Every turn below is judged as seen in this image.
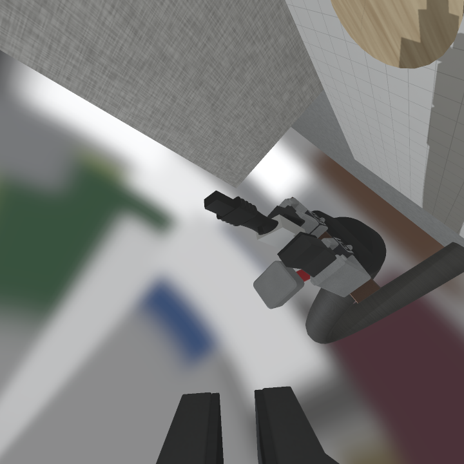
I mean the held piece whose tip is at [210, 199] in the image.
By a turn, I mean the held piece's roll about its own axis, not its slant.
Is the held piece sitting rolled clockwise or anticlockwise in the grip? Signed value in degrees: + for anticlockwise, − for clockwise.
-20.3
